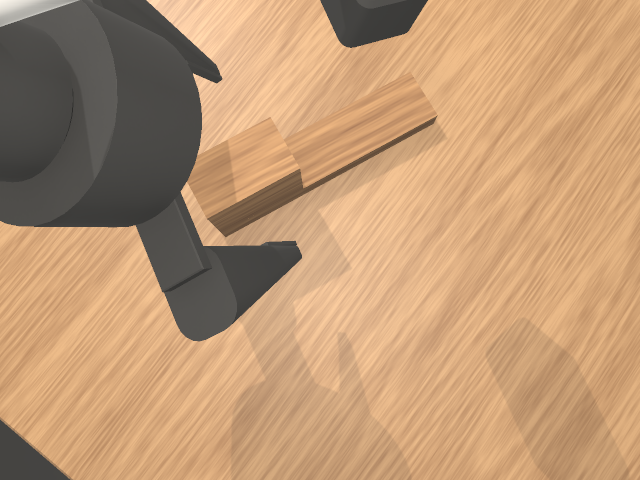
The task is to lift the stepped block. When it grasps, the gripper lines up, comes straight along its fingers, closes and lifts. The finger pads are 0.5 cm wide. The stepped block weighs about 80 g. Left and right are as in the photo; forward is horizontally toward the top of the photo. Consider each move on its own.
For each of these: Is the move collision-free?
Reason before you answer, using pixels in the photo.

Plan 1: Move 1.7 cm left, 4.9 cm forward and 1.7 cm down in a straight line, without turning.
Path of the gripper's tip: (255, 159) to (231, 87)
Height above the table: 4.9 cm to 3.2 cm
After 3.4 cm, a finger hits the stepped block at (256, 190).
Answer: No.

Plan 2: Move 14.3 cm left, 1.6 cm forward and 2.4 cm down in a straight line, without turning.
Path of the gripper's tip: (255, 159) to (13, 147)
Height above the table: 4.9 cm to 2.5 cm
Nothing is in the way.
Answer: Yes.

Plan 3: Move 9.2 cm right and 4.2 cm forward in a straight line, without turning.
Path of the gripper's tip: (255, 159) to (426, 85)
Height above the table: 4.9 cm to 4.9 cm
Nothing is in the way.
Answer: Yes.
